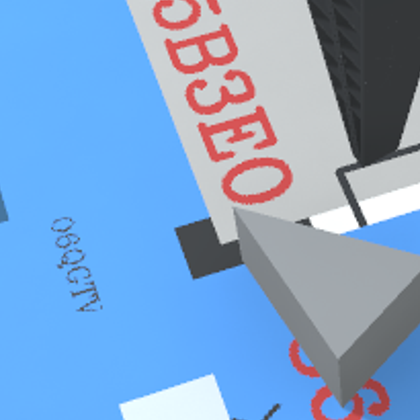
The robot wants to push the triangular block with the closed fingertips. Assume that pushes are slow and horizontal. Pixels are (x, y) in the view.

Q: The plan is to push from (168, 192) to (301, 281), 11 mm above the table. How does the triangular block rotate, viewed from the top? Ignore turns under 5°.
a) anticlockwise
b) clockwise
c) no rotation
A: c
